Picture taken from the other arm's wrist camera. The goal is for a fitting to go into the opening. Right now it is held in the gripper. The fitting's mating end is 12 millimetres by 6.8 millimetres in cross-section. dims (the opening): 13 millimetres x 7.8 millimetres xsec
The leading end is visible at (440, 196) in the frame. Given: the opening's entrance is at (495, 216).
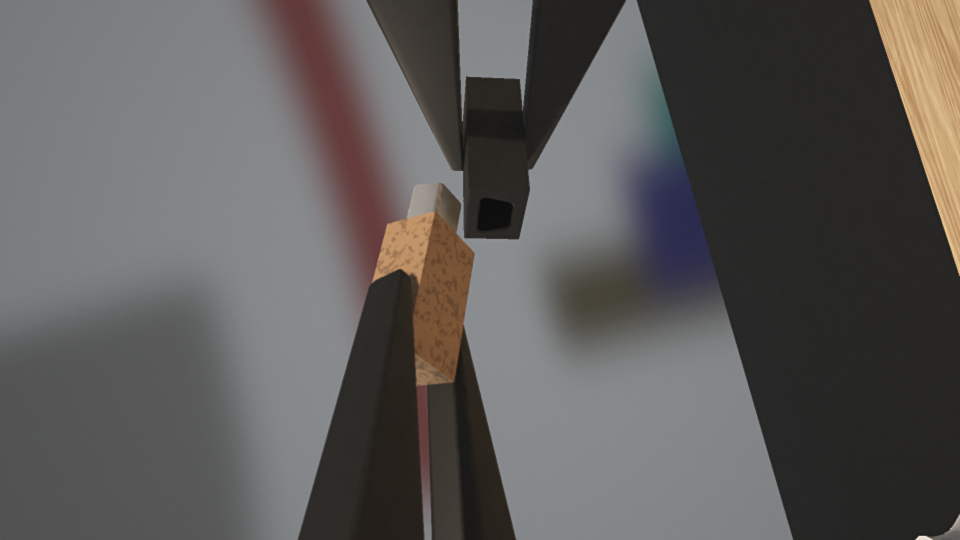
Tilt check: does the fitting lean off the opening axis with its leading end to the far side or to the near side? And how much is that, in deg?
1° to the near side

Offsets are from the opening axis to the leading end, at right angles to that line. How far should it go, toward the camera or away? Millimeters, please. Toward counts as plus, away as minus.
-8.8 mm

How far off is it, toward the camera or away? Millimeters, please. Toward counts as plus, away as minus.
+8.8 mm

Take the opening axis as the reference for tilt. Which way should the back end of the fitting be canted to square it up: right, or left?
It should be canted right.

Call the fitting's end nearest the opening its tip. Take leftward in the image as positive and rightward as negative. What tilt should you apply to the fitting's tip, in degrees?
9°

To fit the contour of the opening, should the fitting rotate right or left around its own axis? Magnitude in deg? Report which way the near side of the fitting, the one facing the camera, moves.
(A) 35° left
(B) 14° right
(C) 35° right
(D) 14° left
C

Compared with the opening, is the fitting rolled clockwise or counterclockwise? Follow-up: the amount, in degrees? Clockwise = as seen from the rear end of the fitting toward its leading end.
35° counterclockwise
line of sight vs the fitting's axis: 52°
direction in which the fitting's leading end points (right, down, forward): [0.13, -0.84, 0.52]
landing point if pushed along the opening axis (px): (440, 193)
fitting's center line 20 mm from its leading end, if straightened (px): (439, 271)
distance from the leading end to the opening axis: 1.54 cm
